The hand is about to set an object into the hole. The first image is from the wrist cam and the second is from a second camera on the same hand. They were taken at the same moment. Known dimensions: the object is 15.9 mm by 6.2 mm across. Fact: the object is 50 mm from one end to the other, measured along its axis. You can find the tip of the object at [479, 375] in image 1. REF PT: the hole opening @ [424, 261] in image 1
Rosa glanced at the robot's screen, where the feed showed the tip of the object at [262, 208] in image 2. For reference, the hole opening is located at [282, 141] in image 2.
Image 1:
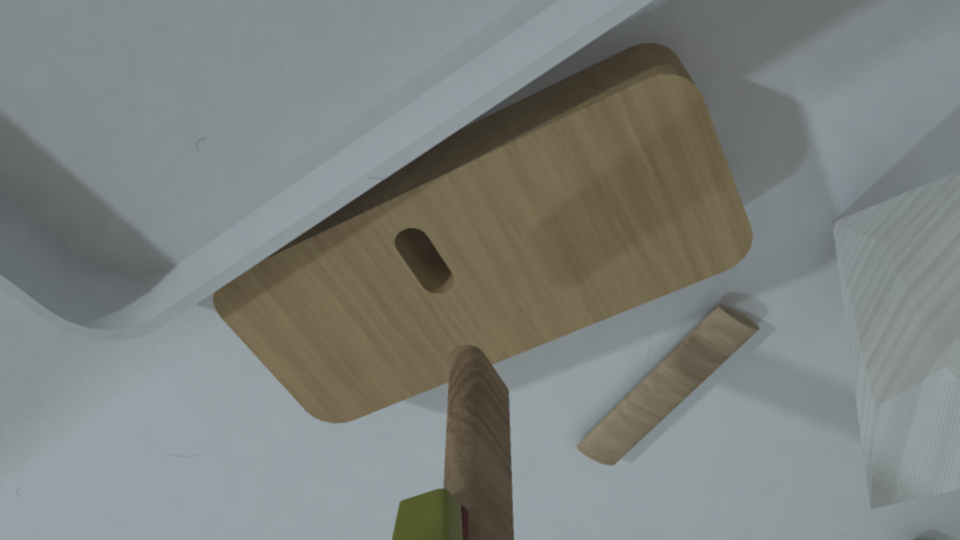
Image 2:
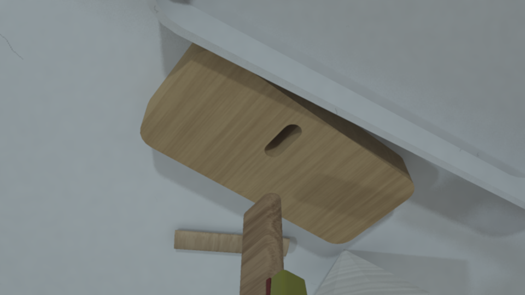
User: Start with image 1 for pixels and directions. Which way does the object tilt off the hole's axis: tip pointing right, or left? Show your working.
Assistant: Tip at [479, 375]
30 mm back along its center line: [479, 517]
If it were straight, that would be at [487, 515]
The difference has a component of 8.7 px left
At about 6.73 px/mm, that's 8.7 / 6.73 = 1.3 mm
Its back end leans asin(1.3 / 30) = 2° that way, so its tip points right
Answer: Right

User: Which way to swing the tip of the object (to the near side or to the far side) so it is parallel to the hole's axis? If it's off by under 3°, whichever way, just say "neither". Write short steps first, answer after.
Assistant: If it were straight, the object would be seen about 43° from end-on
It's seen about 44° from end-on
Its back end leans 44 - 43 = 1° to the far side, so its tip points to the near side
Answer: neither

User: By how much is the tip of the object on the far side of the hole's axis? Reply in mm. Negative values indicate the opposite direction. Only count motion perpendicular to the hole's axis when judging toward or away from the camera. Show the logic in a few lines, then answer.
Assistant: Image 1: tip at [479, 375], hole at [424, 261]
Image 2: tip at [262, 208], hole at [282, 141]
Let g be the gap along the axis, d the offset away from image 1's camera, and s the offset to the right in image 1
s ≈ 9.6 mm
In image 1 it looks 20.0 mm out along the axis: 0.58 g + 0.82 d - 0.04 s = 20.0
In image 2 it looks -9.2 mm across the axis (right is positive): -0.95 d + 0.3 s = -9.2
Solving: g = 17.2 mm, d = 12.7 mm
Answer: +12.7
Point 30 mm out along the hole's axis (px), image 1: [421, 372]
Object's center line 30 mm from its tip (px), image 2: [261, 285]
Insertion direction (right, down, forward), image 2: [-0.02, -0.63, 0.78]
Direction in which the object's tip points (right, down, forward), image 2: [0.01, -0.60, 0.80]
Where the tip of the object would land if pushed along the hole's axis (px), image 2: [260, 172]
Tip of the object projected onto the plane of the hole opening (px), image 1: [476, 313]

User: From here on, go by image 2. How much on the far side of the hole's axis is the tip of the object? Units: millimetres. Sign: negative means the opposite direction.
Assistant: +13.4

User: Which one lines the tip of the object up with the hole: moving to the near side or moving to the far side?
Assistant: Near side
